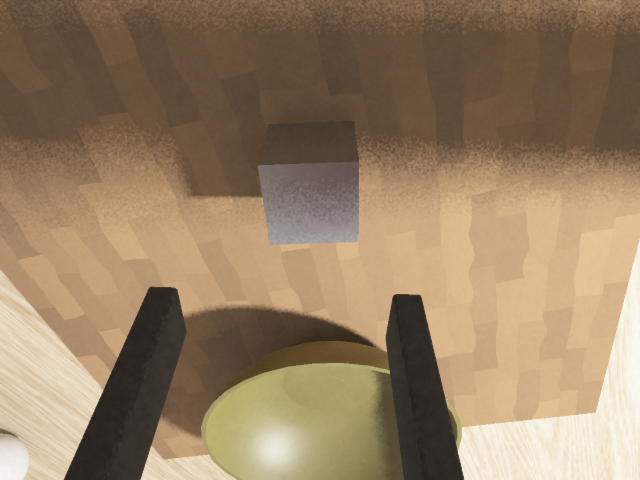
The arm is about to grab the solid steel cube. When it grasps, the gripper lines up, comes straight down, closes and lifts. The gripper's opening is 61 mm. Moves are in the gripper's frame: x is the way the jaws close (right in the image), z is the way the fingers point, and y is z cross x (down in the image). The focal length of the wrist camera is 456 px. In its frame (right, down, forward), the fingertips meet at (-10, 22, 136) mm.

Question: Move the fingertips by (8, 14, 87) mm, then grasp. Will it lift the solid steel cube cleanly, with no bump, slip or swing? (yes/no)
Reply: yes

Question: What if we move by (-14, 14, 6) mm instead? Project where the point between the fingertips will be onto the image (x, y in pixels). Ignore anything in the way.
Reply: (245, 329)

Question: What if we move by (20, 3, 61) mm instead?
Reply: (344, 209)
